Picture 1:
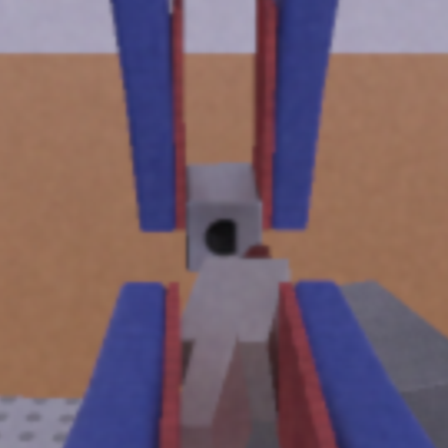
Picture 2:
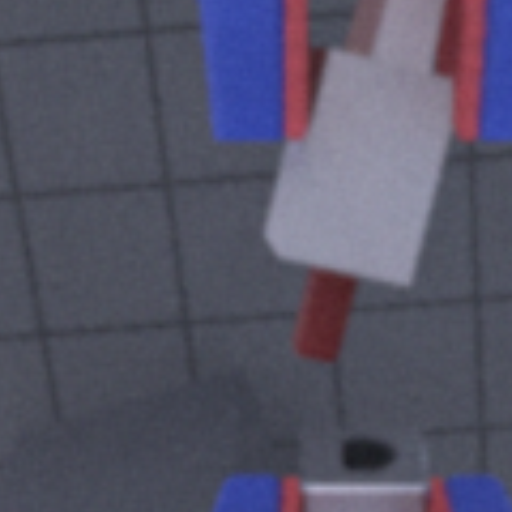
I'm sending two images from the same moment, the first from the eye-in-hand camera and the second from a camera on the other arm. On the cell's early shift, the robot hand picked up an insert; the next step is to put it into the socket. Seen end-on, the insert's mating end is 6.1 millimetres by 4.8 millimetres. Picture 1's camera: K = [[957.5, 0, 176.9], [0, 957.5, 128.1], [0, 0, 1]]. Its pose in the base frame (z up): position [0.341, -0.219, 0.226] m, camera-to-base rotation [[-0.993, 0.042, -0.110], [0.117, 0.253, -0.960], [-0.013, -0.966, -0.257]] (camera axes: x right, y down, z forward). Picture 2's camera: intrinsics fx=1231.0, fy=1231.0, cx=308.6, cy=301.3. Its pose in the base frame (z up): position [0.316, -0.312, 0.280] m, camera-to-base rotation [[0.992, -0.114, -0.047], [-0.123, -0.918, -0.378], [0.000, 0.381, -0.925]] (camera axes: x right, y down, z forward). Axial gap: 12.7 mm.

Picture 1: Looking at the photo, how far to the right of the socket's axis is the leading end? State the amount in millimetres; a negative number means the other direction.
+5.9

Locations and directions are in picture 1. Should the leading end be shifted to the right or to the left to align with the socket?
left

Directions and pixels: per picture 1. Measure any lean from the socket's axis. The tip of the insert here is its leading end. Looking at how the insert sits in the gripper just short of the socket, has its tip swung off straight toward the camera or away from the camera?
Its tip has swung 10.3° toward the camera.

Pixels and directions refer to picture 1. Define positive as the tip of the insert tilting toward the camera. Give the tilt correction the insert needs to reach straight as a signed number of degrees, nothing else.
-10.3

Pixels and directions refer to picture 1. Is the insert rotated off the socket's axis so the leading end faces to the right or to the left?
right

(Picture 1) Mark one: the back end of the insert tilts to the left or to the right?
left

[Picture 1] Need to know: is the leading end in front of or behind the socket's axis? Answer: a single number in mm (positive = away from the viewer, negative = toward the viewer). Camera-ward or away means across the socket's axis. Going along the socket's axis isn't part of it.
-0.1
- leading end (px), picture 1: [261, 258]
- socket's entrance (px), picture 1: [224, 237]
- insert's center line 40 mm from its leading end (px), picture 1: [211, 428]
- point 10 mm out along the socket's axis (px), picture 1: [226, 258]
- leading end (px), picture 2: [310, 353]
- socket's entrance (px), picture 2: [363, 454]
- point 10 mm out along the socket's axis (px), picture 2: [364, 372]
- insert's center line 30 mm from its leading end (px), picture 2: [382, 69]
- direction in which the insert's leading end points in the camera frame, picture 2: [-0.24, 0.95, 0.18]
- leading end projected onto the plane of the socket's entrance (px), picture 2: [310, 459]
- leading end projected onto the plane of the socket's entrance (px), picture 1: [256, 232]
